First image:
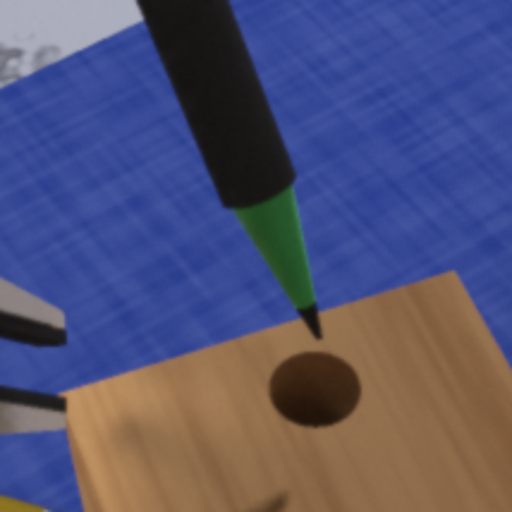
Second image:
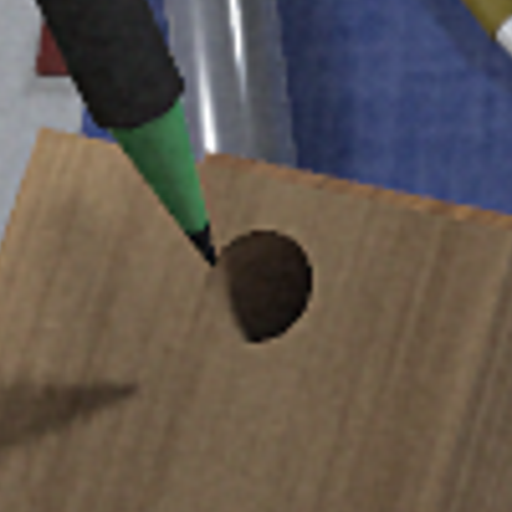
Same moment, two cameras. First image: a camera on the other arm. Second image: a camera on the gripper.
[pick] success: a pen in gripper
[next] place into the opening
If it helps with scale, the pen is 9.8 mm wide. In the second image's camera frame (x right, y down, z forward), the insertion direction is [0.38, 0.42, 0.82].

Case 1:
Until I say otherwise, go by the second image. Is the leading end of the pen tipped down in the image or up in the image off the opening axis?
down
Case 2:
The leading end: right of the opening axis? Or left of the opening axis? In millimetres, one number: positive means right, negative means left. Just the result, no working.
-0.1
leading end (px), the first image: (319, 338)
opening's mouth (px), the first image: (314, 388)
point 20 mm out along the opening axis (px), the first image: (320, 298)
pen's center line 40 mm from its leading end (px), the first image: (201, 48)
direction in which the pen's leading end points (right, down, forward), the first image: [0.36, 0.77, 0.53]
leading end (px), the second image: (212, 262)
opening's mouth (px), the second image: (258, 286)
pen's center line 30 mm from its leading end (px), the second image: (106, 33)
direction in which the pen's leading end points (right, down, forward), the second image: [0.33, 0.84, 0.43]
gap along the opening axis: 12.1 mm
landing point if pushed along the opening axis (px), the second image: (257, 289)
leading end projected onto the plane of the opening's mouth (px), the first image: (316, 390)
